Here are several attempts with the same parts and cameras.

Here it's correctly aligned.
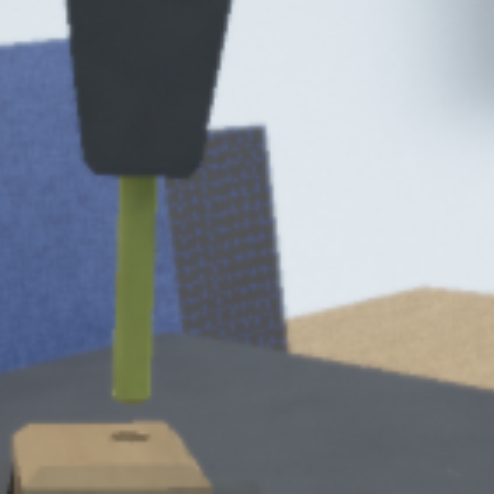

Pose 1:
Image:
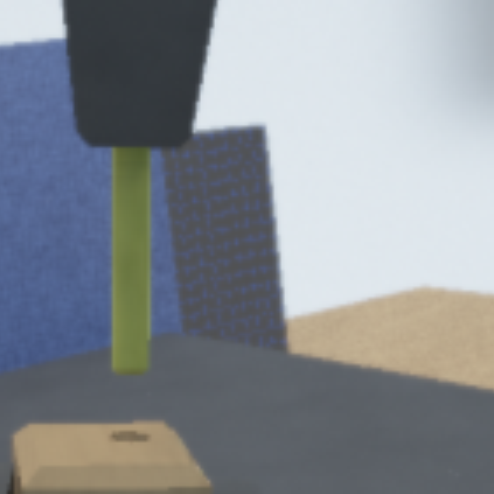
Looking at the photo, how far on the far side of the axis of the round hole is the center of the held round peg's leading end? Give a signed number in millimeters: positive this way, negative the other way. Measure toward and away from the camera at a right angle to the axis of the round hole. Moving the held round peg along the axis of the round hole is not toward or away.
0.0
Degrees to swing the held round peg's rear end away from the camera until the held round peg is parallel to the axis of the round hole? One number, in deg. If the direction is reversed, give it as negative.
-7
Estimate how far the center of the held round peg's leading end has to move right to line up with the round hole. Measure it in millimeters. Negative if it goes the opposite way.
0.1
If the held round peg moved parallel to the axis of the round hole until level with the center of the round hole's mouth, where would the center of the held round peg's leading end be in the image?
(128, 436)
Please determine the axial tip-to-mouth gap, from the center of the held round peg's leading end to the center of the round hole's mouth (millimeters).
7.4

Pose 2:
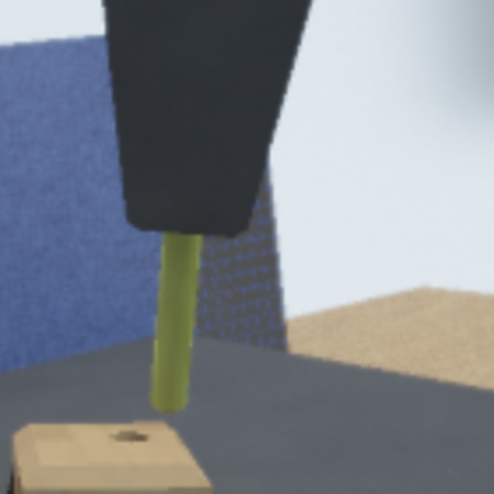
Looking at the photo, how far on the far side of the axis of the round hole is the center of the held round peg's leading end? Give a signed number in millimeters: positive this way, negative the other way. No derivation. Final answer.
5.0
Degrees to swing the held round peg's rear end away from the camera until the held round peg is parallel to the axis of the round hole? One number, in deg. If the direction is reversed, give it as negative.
20
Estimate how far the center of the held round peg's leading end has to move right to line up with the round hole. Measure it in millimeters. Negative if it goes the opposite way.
-4.3
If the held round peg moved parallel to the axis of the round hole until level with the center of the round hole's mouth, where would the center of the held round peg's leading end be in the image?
(167, 427)
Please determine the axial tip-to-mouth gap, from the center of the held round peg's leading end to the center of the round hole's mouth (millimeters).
2.6

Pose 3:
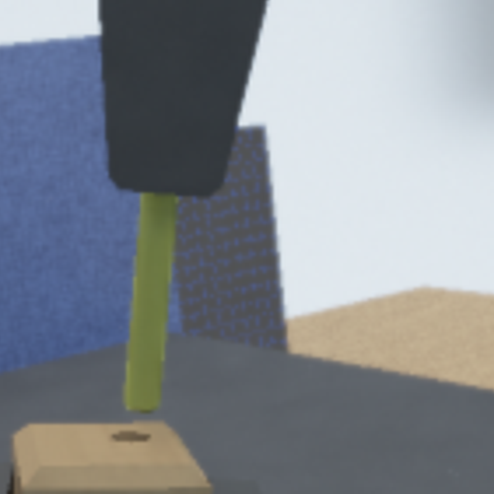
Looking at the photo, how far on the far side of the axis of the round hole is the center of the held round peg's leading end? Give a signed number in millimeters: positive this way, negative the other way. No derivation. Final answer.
4.0
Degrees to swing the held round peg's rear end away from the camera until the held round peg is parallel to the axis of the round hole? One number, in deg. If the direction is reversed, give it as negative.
0
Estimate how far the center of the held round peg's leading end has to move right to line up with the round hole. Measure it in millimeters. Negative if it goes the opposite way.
-1.2
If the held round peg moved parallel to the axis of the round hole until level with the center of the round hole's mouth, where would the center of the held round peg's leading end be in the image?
(140, 428)
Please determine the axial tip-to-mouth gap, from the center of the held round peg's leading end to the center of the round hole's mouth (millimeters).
2.3

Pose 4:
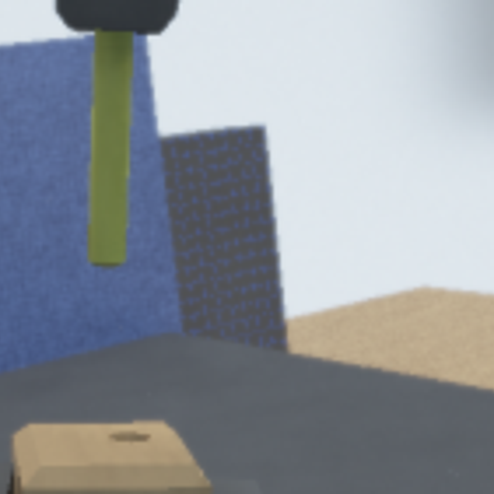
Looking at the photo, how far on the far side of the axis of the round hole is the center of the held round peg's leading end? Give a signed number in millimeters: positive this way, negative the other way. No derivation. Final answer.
-0.9
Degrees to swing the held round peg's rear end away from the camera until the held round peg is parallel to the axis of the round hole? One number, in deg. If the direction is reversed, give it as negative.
2
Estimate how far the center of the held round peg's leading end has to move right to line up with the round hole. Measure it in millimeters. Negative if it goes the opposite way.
3.3
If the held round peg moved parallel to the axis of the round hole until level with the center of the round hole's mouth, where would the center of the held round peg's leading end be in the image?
(101, 438)
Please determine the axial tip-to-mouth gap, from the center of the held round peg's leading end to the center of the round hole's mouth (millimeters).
20.0

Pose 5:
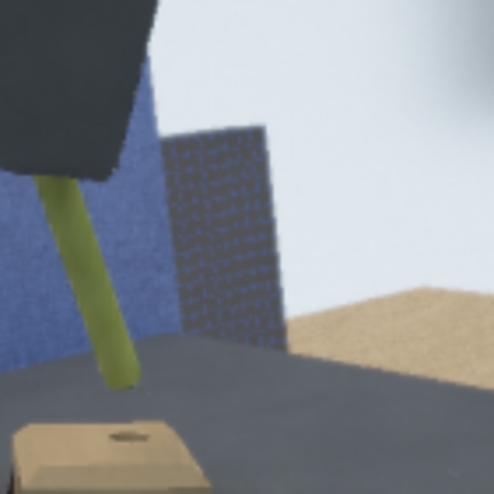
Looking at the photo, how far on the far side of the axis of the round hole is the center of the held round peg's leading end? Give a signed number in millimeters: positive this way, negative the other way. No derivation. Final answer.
-1.4
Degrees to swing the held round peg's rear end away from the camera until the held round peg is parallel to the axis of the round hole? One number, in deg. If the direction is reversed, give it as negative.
19
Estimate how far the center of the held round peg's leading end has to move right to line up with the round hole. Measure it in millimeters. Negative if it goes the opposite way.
0.8
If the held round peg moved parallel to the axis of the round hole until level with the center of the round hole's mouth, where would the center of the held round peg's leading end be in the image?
(123, 439)
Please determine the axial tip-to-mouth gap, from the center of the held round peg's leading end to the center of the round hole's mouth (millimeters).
6.7

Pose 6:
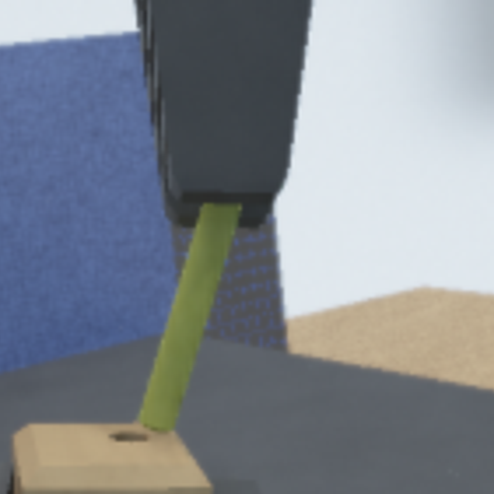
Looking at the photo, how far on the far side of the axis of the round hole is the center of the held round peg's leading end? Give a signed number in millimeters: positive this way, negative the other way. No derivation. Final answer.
0.0
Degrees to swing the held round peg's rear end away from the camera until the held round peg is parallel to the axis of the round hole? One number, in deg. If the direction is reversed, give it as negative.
-2
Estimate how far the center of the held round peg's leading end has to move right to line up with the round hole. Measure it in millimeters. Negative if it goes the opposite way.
-2.8
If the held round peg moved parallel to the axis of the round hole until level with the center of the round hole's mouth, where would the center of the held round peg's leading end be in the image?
(154, 437)
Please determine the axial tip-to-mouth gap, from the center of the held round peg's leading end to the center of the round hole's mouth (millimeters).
1.1

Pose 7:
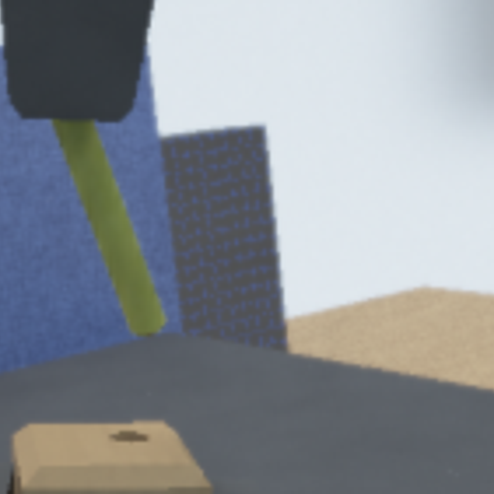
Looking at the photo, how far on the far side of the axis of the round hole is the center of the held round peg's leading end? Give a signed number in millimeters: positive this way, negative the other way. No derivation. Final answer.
0.7
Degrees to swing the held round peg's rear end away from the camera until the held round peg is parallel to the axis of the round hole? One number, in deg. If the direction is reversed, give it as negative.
15
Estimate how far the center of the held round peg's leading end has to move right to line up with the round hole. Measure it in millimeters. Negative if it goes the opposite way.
-1.9
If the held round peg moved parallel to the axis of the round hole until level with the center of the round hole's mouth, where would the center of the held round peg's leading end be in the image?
(146, 435)
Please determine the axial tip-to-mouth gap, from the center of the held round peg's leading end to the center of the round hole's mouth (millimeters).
12.5
